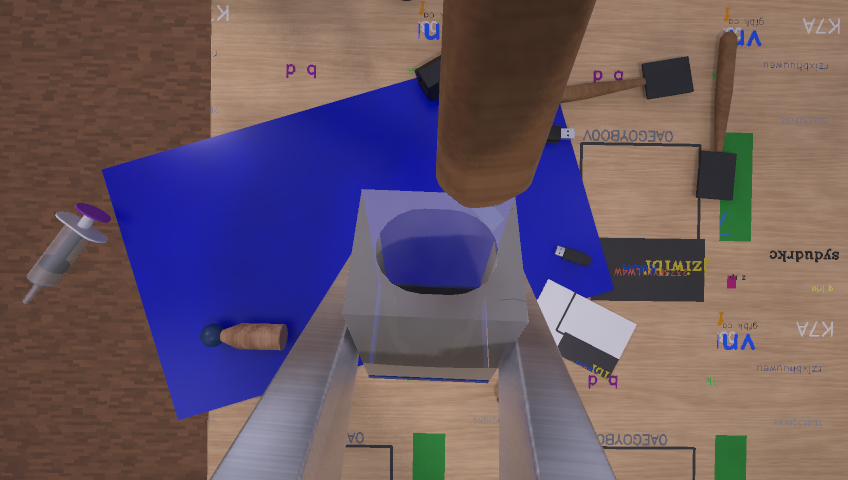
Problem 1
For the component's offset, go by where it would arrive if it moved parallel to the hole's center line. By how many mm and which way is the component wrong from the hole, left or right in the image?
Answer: 5 mm right
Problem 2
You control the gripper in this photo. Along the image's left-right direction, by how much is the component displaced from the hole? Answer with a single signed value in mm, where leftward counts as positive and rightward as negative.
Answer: -5 mm
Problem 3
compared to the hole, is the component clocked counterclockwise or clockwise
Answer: counterclockwise
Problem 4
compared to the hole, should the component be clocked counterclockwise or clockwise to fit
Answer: clockwise
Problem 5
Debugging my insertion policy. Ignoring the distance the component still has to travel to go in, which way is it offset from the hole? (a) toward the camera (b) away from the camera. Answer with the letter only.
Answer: b
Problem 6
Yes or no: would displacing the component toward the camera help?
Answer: Yes
